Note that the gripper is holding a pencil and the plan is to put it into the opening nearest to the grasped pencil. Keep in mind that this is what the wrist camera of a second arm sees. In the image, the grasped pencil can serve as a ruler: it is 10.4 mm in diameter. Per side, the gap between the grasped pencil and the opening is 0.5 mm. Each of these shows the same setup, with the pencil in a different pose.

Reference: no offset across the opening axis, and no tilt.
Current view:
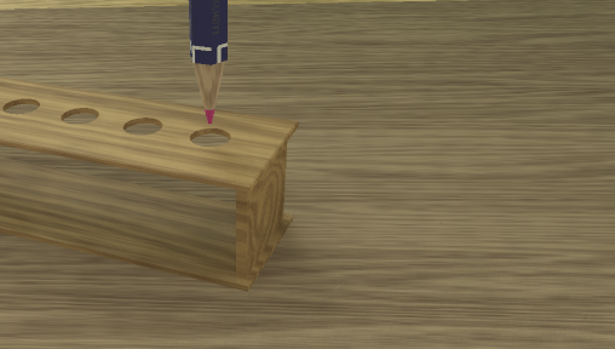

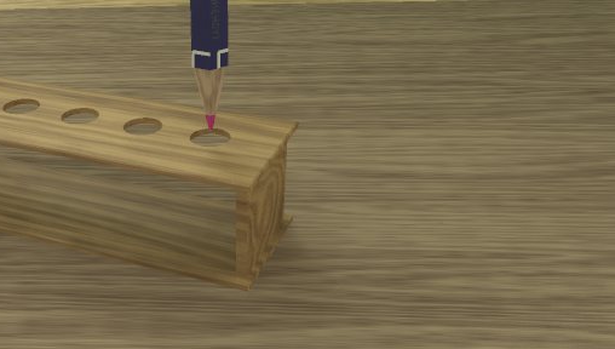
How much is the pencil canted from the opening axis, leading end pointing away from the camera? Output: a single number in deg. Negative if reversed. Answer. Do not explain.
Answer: 0.0

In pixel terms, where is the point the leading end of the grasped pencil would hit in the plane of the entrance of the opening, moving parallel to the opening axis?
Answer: (211, 142)

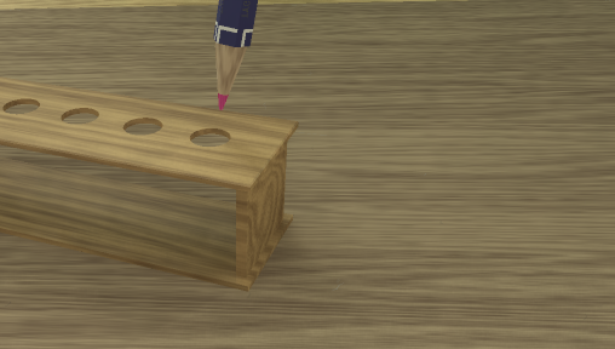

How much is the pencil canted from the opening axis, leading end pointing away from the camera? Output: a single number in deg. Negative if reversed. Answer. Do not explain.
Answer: -5.9

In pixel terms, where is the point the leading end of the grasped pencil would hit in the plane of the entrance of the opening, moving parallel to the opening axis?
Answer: (221, 130)

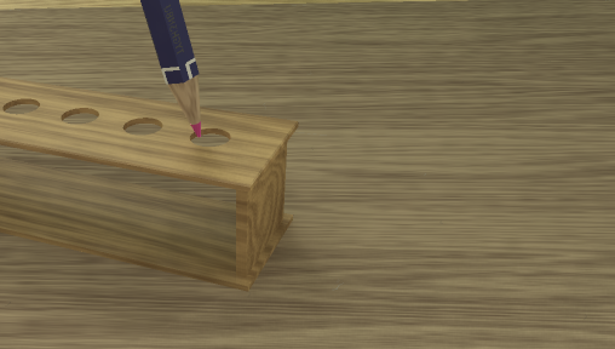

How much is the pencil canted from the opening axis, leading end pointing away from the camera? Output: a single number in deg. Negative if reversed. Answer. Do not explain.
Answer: 1.1

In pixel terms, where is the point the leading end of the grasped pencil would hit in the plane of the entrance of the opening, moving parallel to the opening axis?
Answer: (199, 137)
